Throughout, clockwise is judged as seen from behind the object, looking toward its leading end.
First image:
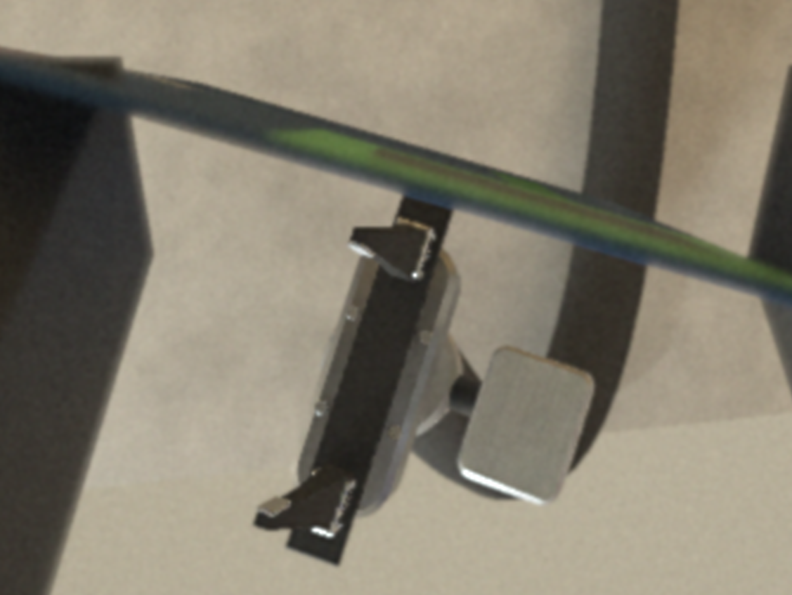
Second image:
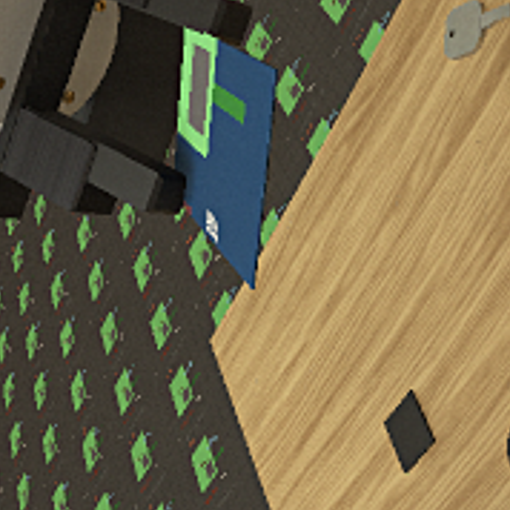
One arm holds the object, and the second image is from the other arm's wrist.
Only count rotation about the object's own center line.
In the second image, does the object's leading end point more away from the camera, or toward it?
Toward

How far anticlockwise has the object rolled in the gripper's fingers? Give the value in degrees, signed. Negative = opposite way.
-16
